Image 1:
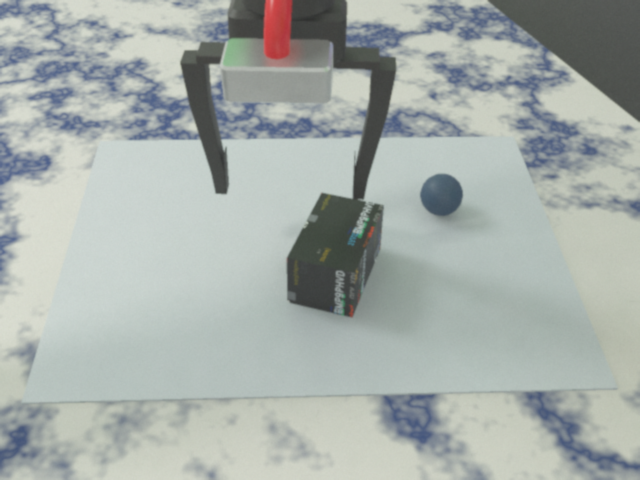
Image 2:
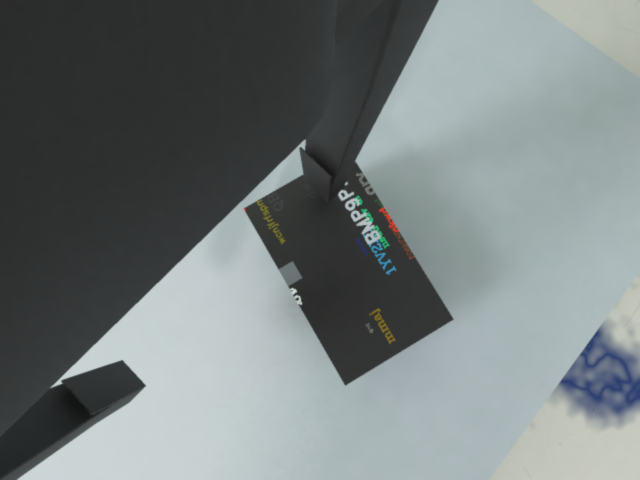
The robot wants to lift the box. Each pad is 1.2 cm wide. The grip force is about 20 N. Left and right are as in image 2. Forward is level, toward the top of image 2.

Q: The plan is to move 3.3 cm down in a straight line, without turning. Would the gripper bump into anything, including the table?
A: Yes.
